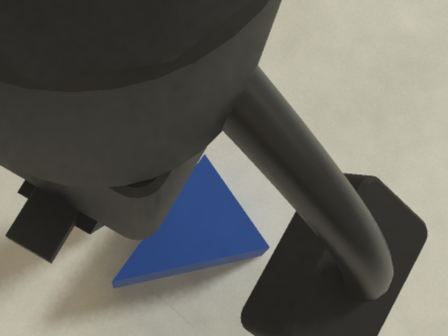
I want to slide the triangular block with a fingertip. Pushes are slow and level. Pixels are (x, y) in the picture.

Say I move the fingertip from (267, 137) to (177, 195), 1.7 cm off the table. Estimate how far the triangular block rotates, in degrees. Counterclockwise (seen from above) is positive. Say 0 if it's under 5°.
38
